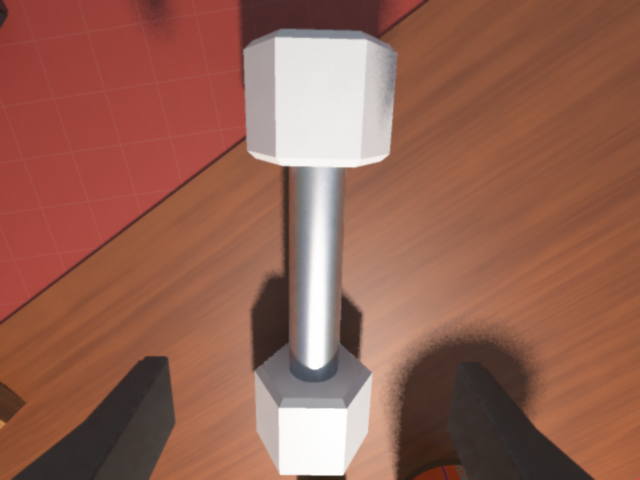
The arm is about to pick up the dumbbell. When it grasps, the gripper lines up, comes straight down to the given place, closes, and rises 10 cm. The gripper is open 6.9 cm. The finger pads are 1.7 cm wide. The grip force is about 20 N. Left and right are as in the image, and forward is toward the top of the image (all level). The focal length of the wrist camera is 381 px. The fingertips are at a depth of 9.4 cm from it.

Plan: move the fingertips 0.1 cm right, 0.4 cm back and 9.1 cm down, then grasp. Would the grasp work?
Yes.

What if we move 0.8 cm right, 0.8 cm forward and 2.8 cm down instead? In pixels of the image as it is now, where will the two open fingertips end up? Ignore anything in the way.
(228, 306) and (450, 311)
